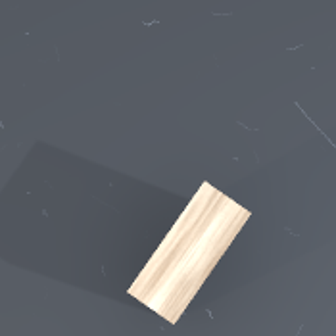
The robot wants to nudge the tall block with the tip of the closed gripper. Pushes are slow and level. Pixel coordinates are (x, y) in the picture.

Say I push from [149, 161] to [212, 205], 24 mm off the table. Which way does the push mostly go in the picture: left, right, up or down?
right

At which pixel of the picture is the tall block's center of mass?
[187, 257]

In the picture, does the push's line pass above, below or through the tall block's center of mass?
Above it

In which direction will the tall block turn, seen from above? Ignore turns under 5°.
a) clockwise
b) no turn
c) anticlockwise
a
